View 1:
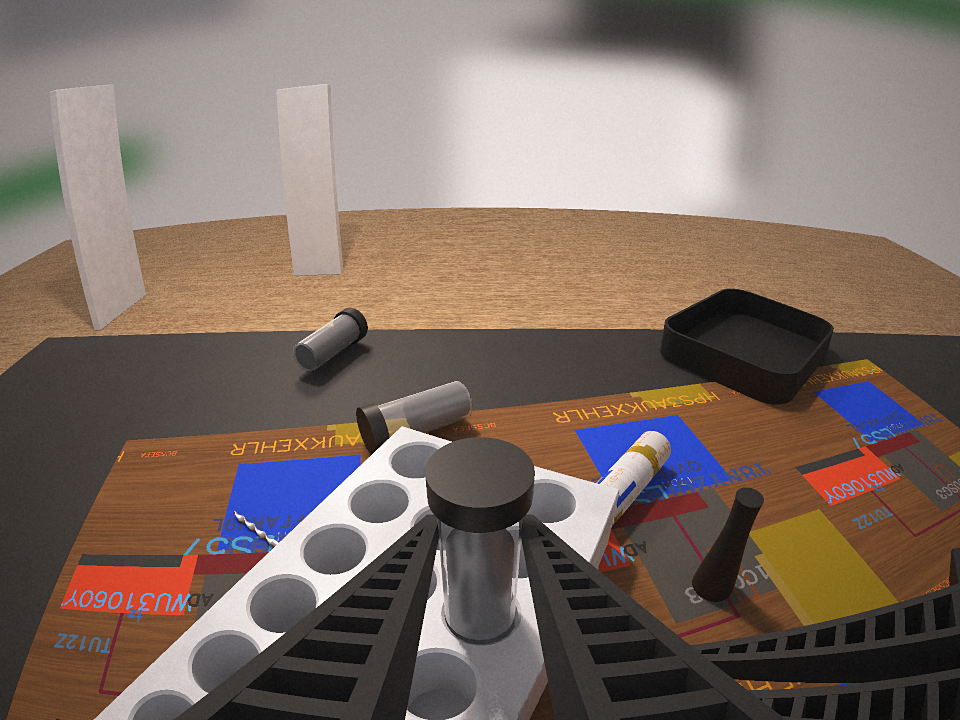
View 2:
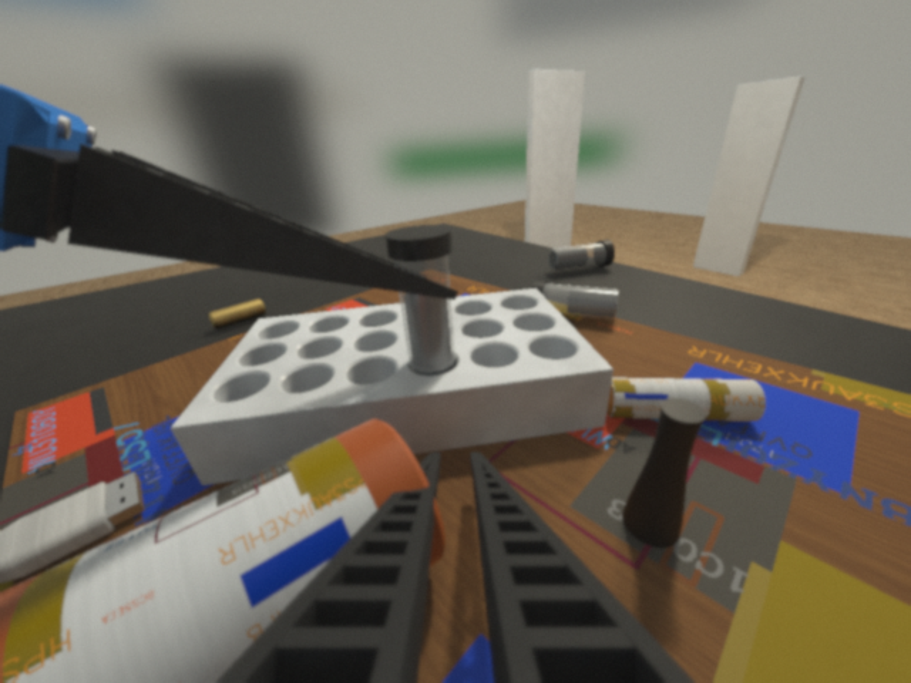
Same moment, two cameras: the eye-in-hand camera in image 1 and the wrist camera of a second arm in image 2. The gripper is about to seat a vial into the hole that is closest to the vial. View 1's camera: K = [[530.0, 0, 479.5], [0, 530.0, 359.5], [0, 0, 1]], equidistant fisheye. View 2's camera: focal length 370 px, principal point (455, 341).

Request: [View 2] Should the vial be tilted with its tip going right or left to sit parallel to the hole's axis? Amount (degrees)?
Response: 0.0 degrees
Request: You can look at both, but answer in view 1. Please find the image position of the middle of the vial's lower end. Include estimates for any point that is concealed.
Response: (480, 612)
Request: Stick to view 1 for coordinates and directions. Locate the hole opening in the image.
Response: (481, 612)
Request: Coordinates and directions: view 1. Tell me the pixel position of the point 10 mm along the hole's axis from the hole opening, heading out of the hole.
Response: (481, 596)
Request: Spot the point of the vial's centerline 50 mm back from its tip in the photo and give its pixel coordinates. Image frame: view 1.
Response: (480, 514)
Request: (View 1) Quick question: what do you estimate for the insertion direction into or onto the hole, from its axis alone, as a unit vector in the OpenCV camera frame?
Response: [0.00, 0.88, 0.47]
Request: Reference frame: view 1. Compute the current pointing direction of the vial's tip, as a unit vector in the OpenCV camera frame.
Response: [0.00, 0.88, 0.47]
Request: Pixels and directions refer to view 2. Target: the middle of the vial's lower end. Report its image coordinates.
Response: (432, 360)
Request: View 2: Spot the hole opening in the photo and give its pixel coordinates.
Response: (433, 361)
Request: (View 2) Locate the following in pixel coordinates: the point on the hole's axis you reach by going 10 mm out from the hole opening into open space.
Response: (431, 344)
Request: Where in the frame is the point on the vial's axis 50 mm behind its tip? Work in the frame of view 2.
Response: (422, 268)
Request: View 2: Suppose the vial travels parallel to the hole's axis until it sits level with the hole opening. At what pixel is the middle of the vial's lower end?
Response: (432, 361)
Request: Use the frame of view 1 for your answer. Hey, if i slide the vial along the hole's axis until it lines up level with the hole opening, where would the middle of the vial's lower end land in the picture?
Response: (480, 613)
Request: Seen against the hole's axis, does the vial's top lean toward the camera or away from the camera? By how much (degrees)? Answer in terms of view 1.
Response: 0.0 degrees
